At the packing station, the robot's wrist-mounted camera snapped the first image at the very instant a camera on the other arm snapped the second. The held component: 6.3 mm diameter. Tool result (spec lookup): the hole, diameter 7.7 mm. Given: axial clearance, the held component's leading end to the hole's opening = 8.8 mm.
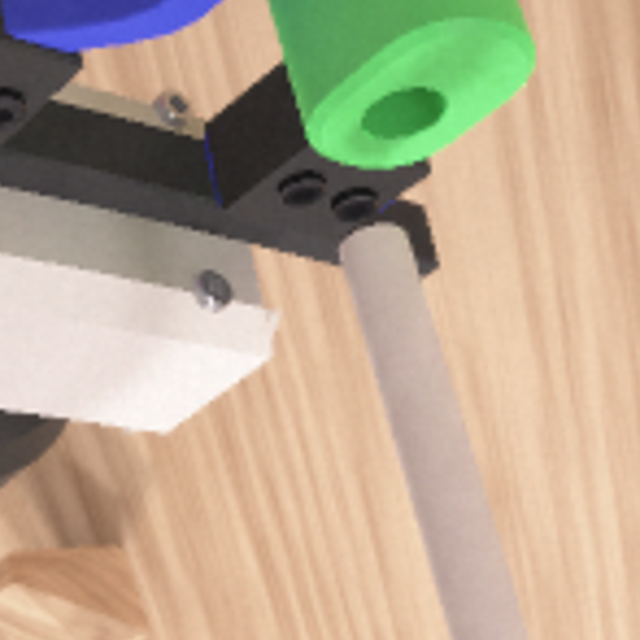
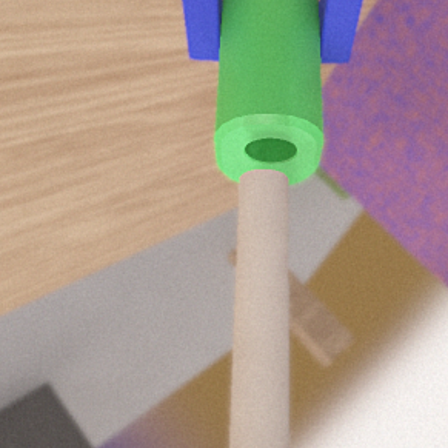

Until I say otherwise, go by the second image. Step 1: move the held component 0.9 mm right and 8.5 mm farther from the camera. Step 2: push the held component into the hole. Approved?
Yes. It's already straight, so go ahead.
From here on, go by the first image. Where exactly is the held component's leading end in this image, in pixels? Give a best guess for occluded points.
(372, 244)
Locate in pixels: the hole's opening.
(404, 115)
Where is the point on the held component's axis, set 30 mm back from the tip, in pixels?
(458, 531)
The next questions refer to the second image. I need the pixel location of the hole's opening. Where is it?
(270, 151)
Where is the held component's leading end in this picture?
(263, 180)
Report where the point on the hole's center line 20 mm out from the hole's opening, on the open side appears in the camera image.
(269, 285)
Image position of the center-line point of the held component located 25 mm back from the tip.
(260, 388)
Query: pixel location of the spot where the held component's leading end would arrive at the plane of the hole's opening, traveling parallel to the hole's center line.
(264, 121)
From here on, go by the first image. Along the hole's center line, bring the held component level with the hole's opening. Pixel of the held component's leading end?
(349, 168)
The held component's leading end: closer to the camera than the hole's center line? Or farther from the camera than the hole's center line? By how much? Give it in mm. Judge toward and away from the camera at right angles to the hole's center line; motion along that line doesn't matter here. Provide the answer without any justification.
Farther, 6.0 mm
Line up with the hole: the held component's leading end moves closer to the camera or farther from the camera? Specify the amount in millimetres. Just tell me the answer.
Closer, 6.0 mm
